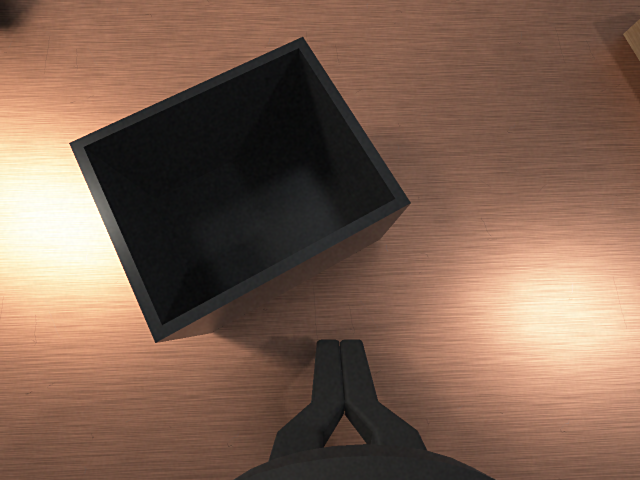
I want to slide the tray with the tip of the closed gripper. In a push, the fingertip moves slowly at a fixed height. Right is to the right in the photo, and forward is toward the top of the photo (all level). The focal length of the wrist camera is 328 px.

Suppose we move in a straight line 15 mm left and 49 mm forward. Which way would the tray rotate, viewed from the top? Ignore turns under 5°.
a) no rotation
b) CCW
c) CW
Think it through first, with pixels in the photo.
The push goes from (339, 347) to (305, 236).
In the photo, it goes mostly up.
The center of mass is at (254, 203).
The push's line passes right of the center of mass.
Pushing up, right of the center of mass, turns it counterclockwise.
Answer: b
